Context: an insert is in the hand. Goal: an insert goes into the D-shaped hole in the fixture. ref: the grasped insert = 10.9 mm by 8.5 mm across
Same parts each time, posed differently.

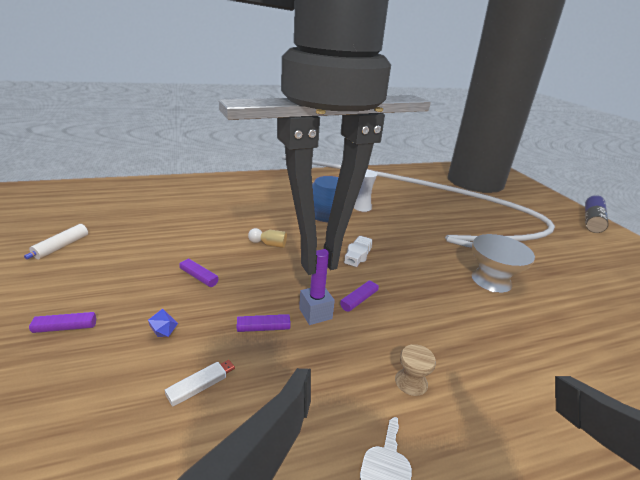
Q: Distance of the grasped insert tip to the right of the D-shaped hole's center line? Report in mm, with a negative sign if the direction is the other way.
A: 0.0

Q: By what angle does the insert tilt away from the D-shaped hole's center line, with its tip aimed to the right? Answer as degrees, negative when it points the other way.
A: 0

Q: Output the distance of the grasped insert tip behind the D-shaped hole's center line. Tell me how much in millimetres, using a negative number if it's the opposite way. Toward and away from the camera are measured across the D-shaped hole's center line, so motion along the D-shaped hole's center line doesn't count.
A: 0.0

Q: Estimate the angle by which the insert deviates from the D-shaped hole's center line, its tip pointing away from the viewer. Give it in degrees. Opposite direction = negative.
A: 0
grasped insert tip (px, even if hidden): (317, 294)
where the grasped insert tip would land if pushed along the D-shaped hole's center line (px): (317, 295)

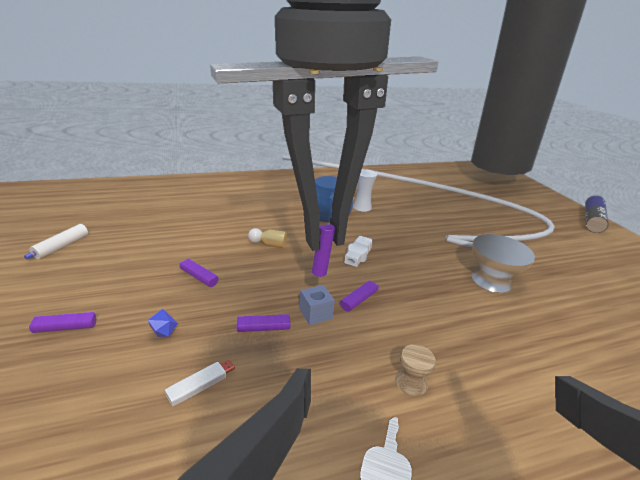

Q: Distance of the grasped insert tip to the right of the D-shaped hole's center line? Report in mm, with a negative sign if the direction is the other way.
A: 0.0

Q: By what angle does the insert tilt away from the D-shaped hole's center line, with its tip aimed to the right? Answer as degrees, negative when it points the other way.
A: -4

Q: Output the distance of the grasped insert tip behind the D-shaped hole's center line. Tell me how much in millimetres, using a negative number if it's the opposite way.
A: -0.1

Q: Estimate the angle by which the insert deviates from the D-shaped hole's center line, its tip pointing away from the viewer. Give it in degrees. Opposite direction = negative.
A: -2
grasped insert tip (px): (319, 272)
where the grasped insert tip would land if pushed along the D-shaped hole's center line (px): (317, 295)

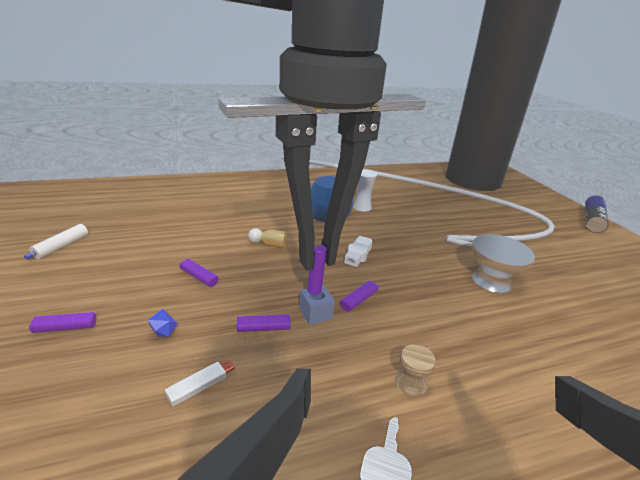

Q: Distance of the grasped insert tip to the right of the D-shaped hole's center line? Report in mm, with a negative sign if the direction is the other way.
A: -2.4

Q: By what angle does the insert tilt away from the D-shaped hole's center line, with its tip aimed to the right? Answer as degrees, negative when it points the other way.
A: -1

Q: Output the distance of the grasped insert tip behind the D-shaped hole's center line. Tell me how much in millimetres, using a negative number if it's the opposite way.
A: 4.4

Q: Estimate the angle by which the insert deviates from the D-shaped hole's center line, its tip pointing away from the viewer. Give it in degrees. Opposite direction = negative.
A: -2
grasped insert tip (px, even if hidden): (314, 290)
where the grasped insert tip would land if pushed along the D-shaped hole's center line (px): (314, 291)

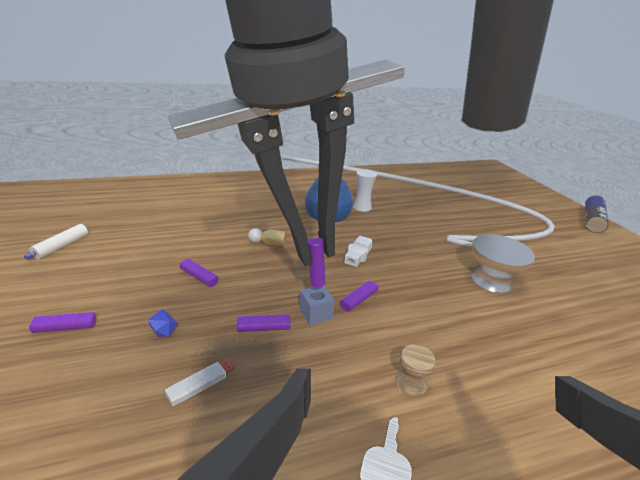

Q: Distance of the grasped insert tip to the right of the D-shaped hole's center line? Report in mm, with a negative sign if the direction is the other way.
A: -0.1

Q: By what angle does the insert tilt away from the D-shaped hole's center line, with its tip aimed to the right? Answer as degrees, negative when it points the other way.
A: 7

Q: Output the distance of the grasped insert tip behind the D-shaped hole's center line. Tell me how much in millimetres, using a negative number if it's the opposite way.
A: 0.0

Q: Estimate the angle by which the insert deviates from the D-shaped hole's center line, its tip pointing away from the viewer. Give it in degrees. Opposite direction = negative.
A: 3
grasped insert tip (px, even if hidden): (318, 283)
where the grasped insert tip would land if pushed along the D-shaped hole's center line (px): (317, 295)

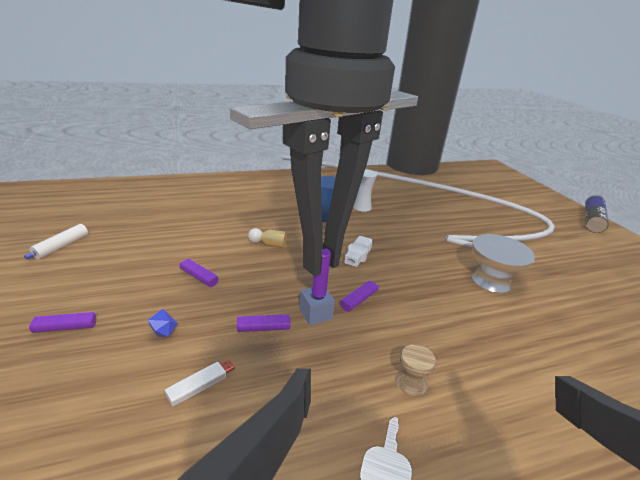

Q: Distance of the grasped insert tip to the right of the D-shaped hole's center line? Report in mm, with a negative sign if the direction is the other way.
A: 1.2

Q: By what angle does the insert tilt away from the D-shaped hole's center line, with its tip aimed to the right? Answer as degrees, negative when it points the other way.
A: 0

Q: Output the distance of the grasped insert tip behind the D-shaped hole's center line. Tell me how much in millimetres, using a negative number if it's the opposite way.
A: 1.4

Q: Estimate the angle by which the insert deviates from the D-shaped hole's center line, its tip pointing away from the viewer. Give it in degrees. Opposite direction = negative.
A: 0
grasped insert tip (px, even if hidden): (319, 293)
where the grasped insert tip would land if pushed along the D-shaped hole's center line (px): (319, 294)

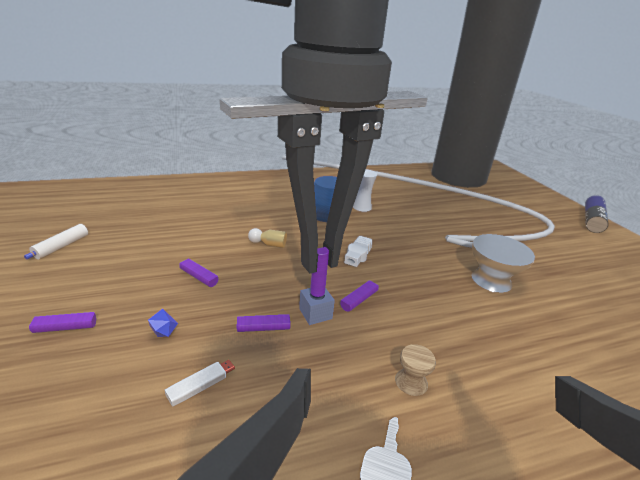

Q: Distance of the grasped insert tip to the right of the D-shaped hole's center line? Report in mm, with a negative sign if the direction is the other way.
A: 0.1

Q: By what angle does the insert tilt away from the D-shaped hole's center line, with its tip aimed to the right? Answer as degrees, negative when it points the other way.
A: 0

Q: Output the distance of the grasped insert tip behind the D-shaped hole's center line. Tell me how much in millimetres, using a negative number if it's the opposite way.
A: 0.1

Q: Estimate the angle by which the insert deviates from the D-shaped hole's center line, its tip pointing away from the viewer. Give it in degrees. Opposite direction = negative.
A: 0
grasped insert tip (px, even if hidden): (317, 292)
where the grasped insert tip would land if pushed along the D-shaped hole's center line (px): (317, 295)

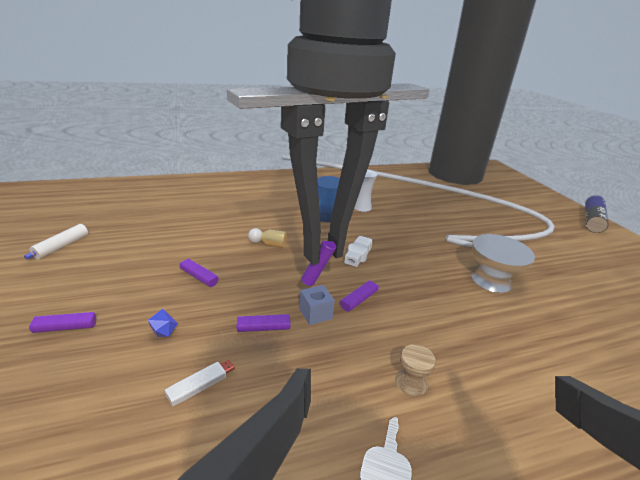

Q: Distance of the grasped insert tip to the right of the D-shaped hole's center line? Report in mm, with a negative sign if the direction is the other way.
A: -7.8

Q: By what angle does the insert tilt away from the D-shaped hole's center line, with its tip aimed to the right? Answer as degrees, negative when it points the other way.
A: -21

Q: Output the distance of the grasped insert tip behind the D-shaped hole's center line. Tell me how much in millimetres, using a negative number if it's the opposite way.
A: 6.4

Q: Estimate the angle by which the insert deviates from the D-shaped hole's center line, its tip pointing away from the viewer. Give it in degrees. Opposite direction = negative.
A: 2
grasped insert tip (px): (307, 280)
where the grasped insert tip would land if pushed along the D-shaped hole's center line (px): (307, 288)

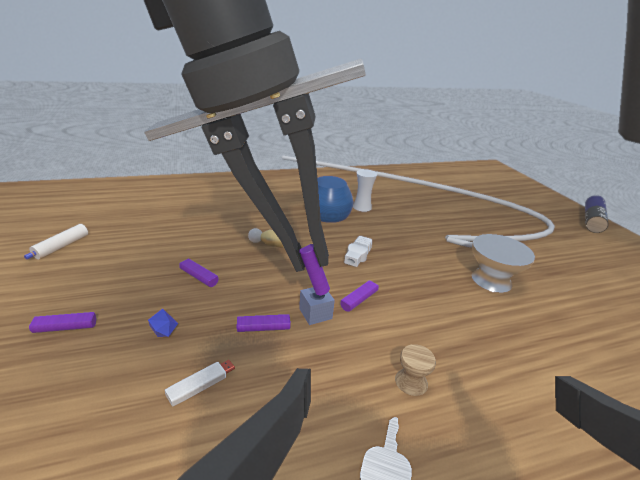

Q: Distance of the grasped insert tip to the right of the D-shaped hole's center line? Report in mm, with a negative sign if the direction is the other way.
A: 3.6

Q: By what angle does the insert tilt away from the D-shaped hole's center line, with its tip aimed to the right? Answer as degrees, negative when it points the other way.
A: 20

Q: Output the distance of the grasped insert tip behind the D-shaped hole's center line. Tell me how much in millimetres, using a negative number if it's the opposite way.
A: -7.3
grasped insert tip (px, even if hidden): (322, 290)
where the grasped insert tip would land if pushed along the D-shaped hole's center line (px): (321, 302)
